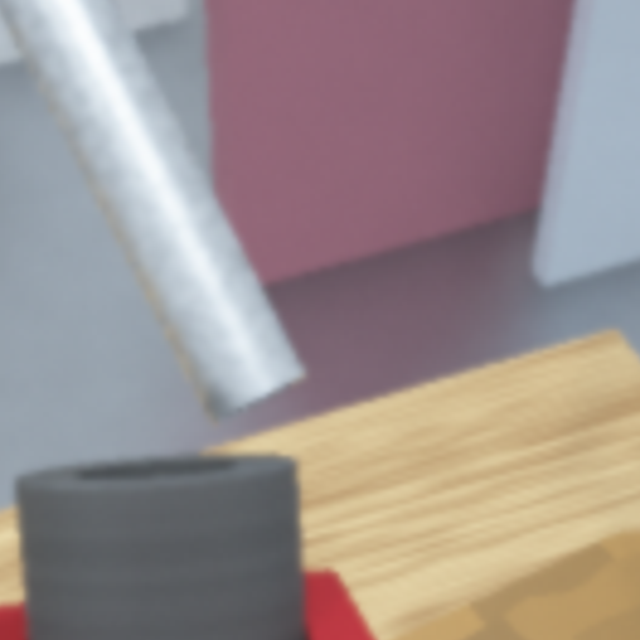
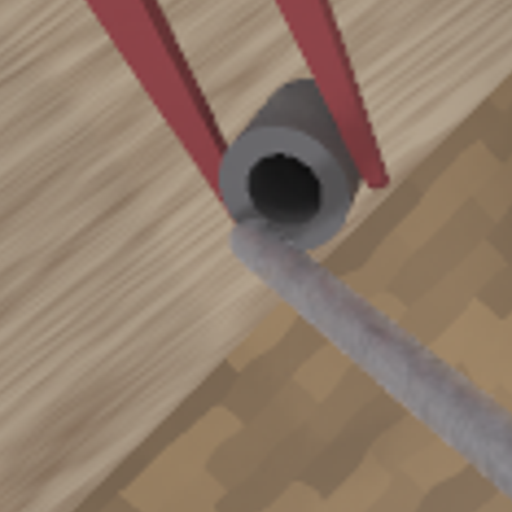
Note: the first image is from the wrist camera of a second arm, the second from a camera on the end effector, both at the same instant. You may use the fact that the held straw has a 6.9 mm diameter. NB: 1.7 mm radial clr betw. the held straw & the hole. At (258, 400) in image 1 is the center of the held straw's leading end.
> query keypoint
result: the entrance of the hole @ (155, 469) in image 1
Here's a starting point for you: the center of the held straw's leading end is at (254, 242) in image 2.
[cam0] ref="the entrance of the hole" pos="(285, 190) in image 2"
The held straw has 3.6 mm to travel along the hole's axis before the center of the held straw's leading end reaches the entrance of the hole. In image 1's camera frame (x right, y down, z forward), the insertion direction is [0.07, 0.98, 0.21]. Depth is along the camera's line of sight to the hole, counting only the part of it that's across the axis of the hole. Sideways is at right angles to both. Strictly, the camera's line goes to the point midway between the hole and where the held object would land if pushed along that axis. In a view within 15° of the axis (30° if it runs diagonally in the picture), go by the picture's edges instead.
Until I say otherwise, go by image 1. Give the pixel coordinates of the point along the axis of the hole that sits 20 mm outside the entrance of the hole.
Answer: (132, 139)

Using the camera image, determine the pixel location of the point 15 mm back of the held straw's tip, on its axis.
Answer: (152, 193)

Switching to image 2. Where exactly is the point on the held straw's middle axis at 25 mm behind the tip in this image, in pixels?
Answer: (306, 286)

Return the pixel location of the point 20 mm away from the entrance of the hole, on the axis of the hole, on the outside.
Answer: (262, 227)

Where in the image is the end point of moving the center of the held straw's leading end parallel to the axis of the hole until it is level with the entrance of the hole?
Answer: (258, 236)

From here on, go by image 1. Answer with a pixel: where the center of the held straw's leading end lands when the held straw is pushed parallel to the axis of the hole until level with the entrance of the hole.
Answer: (261, 454)

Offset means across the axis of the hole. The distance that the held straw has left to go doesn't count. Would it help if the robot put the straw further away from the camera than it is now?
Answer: No

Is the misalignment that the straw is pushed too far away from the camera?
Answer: Yes

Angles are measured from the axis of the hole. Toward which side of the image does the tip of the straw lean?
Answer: Right

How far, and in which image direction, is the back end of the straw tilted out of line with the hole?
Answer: 24° to the left

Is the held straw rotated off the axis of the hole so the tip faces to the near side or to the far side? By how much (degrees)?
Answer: near side, 7 degrees

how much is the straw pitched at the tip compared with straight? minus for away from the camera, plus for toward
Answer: +7°
